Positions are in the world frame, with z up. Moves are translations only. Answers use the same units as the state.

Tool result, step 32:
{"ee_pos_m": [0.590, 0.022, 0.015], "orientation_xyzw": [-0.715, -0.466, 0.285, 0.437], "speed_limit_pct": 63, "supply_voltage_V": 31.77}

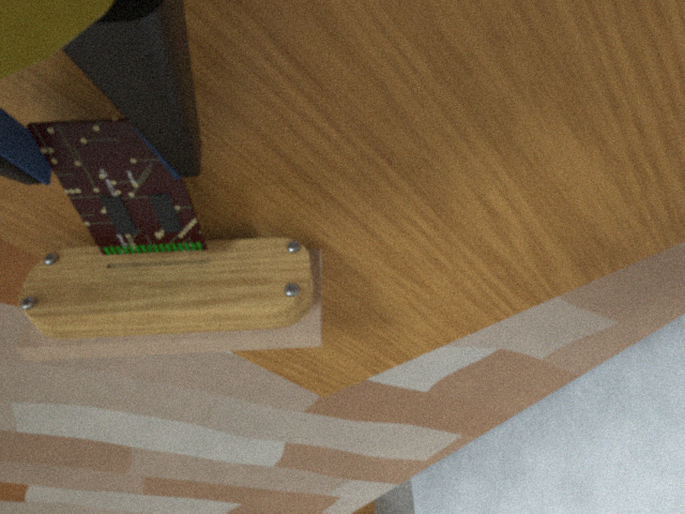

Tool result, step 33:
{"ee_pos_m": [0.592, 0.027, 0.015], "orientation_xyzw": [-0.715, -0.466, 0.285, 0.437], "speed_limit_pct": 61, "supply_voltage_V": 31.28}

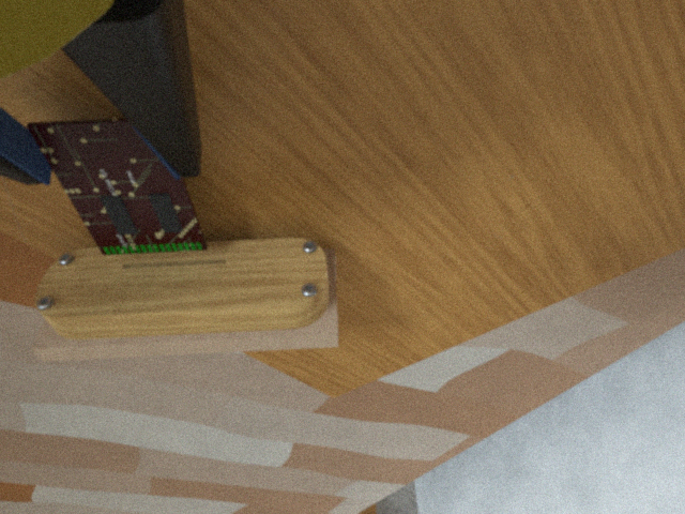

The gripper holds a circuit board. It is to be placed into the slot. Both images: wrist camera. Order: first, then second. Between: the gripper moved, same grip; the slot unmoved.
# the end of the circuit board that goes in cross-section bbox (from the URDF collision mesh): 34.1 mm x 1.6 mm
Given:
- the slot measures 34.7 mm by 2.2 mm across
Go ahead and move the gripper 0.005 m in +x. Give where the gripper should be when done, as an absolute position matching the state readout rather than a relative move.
[0.597, 0.027, 0.015]
